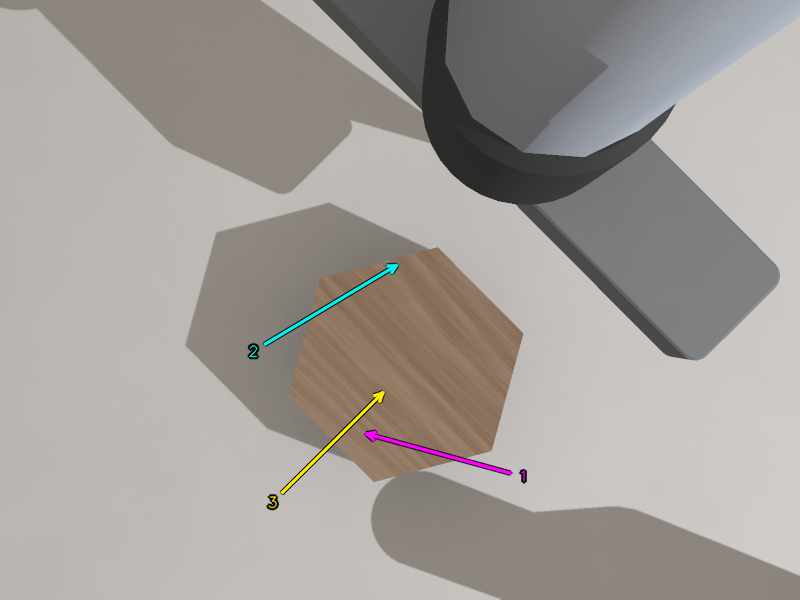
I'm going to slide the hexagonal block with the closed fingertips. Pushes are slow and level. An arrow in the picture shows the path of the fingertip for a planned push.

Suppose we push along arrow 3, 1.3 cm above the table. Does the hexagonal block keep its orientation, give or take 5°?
Yes
